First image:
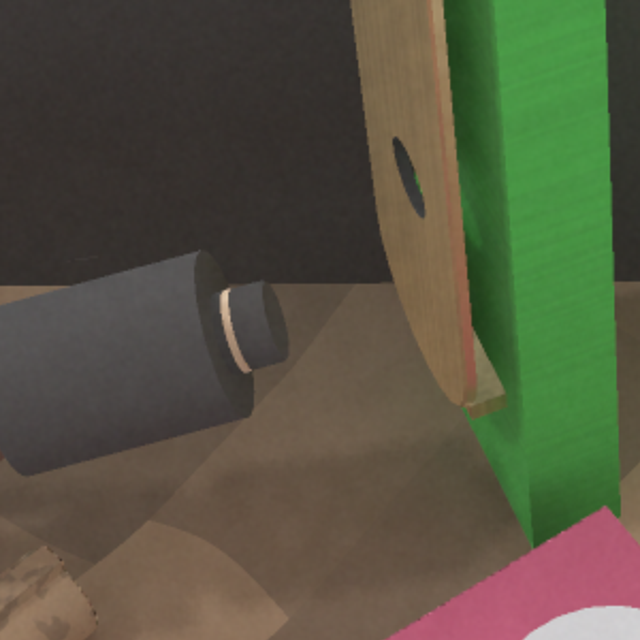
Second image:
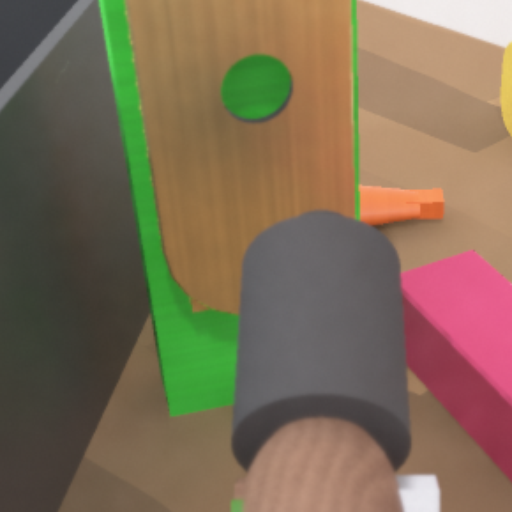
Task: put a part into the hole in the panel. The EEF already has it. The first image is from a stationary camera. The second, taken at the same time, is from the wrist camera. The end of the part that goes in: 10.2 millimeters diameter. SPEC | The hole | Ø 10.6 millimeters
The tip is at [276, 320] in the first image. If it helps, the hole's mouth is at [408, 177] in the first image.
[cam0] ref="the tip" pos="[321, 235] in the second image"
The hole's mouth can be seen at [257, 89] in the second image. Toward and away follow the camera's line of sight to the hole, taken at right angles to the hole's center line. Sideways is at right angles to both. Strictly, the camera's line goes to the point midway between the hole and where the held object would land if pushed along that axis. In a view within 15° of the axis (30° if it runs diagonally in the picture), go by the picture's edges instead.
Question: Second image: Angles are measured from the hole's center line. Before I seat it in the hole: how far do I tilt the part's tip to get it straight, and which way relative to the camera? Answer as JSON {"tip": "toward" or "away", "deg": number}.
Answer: {"tip": "away", "deg": 7.3}
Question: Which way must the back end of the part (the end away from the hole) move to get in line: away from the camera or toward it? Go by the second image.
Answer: Toward it
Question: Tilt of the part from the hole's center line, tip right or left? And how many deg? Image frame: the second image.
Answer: right, 18.8°
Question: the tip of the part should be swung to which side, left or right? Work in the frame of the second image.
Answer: left
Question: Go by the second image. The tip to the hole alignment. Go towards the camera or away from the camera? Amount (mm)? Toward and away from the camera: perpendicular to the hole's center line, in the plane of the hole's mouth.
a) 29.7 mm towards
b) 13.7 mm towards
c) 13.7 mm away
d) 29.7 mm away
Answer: b
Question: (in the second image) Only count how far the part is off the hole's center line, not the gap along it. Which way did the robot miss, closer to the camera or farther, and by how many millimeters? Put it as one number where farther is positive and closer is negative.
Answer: +13.7 mm
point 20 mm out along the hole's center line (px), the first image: [251, 231]
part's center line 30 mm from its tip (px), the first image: [40, 383]
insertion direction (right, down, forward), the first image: [0.90, -0.32, 0.29]
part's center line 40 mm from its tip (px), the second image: [321, 489]
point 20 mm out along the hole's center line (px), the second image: [290, 154]
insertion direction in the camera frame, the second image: [-0.26, -0.59, 0.77]
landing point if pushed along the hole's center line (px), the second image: [287, 167]
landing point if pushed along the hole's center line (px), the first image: [427, 267]
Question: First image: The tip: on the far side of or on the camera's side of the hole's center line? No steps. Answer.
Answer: far side
